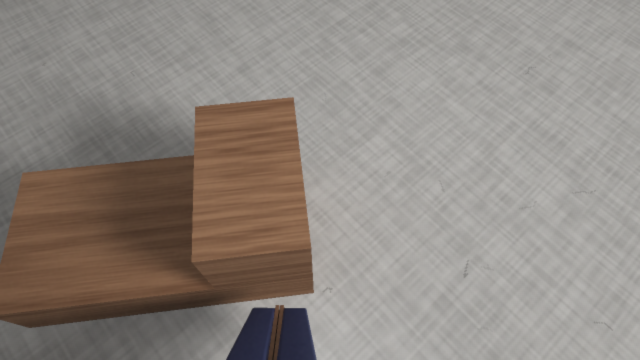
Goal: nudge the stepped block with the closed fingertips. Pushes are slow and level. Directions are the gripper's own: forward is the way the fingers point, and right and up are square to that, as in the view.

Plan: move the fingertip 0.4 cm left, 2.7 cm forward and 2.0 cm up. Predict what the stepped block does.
It slides, and turns counterclockwise by about 25° (seen from above).

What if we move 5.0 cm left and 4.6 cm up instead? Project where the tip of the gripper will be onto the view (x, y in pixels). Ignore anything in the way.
(26, 152)

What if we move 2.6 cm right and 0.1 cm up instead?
(384, 318)
